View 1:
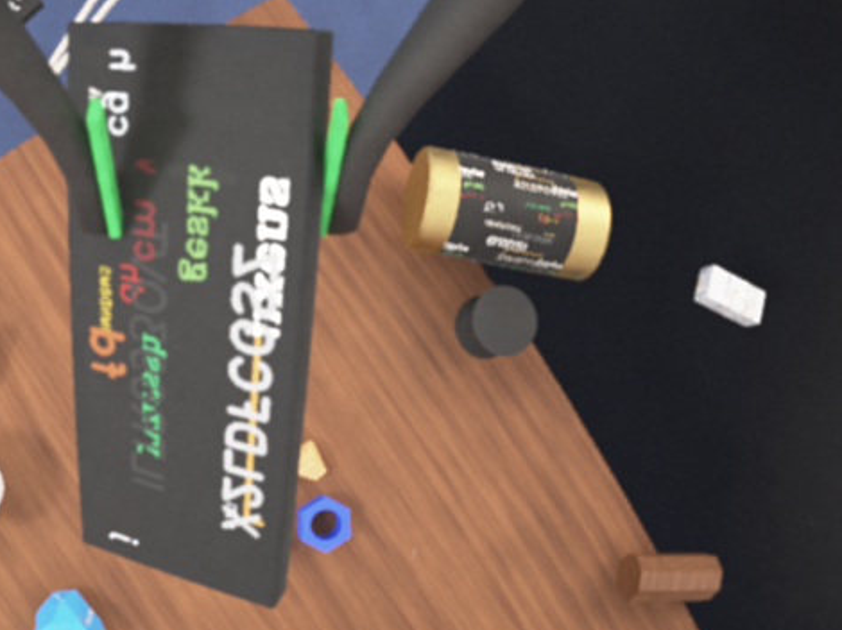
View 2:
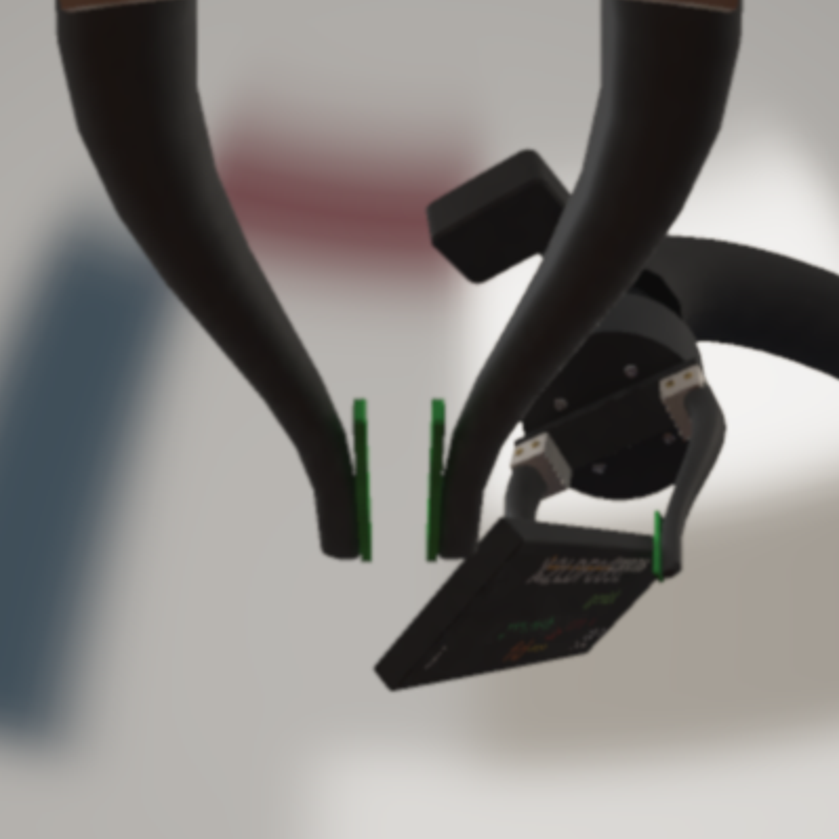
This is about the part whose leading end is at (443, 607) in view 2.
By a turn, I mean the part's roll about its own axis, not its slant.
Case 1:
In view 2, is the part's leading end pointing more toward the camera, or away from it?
Toward
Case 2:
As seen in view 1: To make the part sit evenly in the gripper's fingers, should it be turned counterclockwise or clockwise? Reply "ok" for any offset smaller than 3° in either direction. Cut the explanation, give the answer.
Counterclockwise
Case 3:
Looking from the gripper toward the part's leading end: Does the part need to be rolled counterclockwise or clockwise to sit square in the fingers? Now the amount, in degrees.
Counterclockwise, 25.5°
